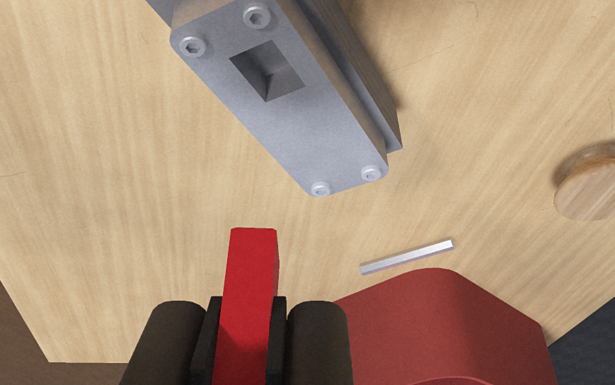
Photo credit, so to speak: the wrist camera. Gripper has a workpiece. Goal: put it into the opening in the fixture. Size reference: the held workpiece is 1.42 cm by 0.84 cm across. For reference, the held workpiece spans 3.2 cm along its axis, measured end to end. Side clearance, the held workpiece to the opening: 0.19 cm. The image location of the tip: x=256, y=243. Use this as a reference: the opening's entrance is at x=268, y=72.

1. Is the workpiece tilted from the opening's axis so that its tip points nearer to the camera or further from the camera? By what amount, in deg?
nearer, 2.7 deg
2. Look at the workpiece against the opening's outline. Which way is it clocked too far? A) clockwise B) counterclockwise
A
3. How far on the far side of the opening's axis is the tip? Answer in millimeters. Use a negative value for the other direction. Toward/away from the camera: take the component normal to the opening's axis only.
-3.5
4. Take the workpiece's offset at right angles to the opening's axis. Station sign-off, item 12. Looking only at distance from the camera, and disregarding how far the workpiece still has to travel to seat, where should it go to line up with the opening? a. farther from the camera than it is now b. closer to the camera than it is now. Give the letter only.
a
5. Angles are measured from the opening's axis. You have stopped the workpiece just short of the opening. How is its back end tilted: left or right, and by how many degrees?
Left, 4.2°
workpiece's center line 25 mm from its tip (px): x=244, y=374
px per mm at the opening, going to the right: 4.0
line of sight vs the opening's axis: 43.6 deg
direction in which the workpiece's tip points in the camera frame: [0.03, -0.83, 0.56]
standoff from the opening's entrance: 51.2 mm
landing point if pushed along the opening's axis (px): x=259, y=62
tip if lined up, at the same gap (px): x=268, y=251
